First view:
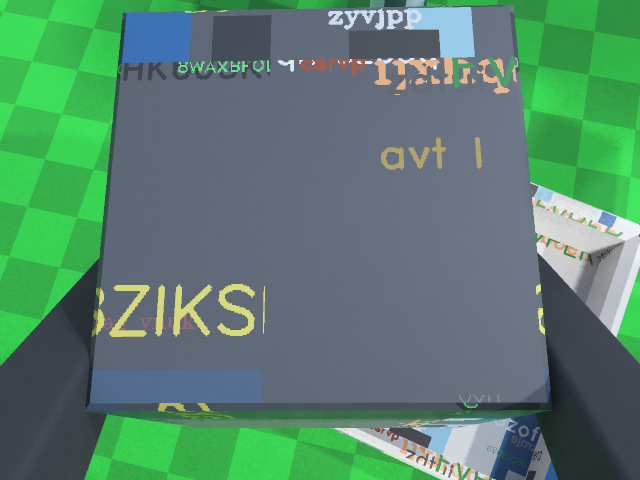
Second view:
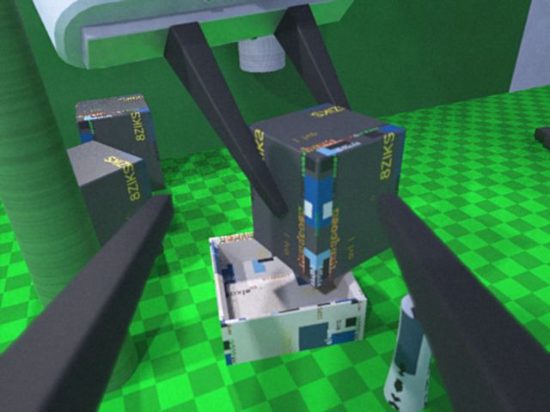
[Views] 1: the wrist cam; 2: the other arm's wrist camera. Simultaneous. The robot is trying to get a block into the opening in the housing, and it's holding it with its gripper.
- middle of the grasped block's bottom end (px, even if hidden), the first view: (327, 301)
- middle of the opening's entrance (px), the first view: (454, 305)
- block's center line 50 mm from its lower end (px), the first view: (318, 211)
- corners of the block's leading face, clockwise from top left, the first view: (214, 192), (439, 189), (452, 423), (204, 424)
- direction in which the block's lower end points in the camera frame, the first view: [0.03, 0.29, 0.96]
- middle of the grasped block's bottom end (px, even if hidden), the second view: (320, 244)
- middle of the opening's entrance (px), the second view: (279, 265)
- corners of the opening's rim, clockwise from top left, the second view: (216, 240), (318, 225), (355, 294), (228, 316)
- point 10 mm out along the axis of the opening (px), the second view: (278, 246)
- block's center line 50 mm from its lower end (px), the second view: (323, 143)
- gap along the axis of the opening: 1.0 mm
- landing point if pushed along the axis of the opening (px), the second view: (320, 246)
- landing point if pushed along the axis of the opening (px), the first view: (327, 302)

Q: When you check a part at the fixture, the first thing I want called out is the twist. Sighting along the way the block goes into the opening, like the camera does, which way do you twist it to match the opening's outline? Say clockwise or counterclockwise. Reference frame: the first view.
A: clockwise

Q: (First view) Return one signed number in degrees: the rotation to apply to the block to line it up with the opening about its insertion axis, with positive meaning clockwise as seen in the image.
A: 24

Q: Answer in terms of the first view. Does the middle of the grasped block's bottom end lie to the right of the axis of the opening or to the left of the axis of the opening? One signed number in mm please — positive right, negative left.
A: -23.2

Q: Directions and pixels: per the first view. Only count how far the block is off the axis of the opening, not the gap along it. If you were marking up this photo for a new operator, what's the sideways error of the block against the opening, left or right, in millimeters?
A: Left, 23.2 mm

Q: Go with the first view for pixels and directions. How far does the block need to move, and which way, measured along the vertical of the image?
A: 0.6 mm toward the bottom
